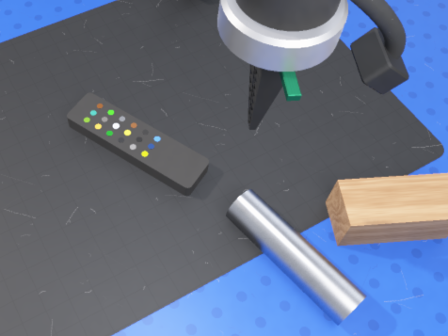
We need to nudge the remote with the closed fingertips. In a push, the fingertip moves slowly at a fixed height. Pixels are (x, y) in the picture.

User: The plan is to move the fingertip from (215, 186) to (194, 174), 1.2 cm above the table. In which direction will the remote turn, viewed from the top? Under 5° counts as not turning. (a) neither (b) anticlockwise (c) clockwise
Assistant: a
